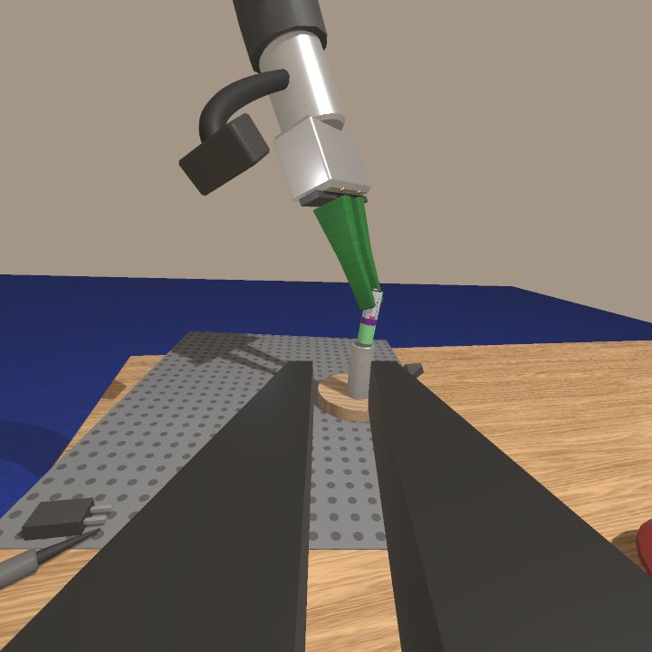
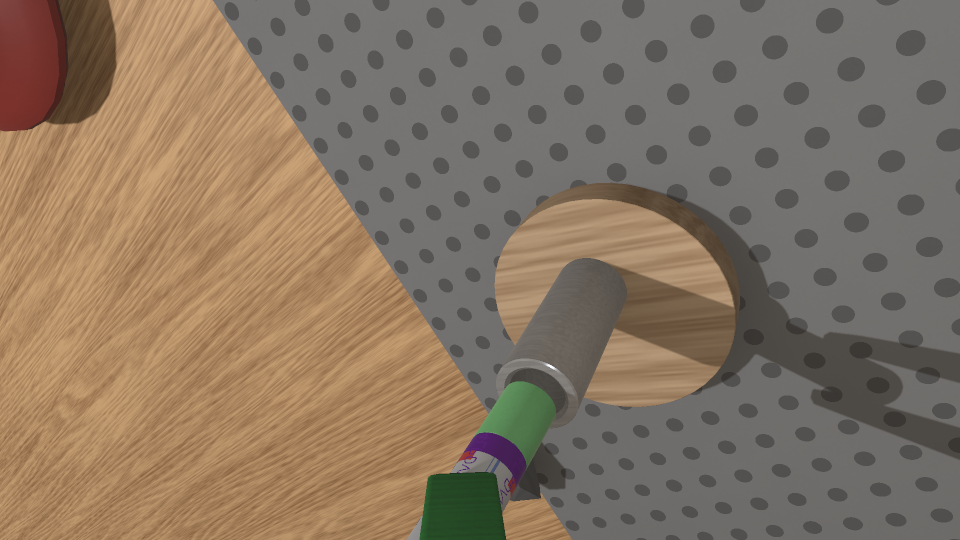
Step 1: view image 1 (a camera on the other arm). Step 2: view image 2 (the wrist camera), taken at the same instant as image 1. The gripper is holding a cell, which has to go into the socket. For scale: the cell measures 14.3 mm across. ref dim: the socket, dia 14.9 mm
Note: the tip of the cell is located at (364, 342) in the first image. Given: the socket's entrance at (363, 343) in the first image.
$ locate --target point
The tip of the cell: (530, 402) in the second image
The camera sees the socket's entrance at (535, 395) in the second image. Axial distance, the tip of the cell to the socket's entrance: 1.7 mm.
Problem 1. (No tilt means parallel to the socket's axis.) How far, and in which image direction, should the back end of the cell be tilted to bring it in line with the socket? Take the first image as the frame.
5.1° to the left
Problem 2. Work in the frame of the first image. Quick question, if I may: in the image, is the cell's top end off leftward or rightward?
It is off 5.1° rightward.
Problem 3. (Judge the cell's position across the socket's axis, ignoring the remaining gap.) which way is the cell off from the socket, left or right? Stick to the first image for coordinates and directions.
right
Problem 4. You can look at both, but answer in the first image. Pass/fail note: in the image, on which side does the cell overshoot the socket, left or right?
Right
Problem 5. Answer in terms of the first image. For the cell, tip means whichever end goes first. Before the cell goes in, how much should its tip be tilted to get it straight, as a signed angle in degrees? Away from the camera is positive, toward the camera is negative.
+2.2°
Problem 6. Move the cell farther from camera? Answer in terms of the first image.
No
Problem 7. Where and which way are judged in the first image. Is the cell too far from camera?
Yes
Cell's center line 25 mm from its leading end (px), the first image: (369, 316)
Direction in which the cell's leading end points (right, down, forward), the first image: [-0.16, 0.96, 0.25]
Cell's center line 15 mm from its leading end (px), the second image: (504, 444)
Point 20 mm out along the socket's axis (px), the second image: (507, 449)
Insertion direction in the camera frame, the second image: [0.40, -0.48, 0.78]
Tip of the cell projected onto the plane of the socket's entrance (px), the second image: (532, 398)
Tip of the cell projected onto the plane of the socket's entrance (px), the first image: (364, 343)
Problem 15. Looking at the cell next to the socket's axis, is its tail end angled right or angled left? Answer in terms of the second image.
Left
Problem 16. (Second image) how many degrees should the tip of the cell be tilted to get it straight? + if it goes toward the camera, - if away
-5.0°
